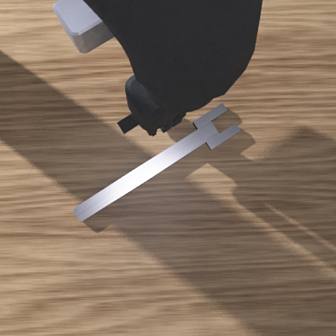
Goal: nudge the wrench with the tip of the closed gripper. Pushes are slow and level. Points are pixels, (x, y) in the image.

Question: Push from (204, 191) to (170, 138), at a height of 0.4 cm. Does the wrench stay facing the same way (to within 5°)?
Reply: No
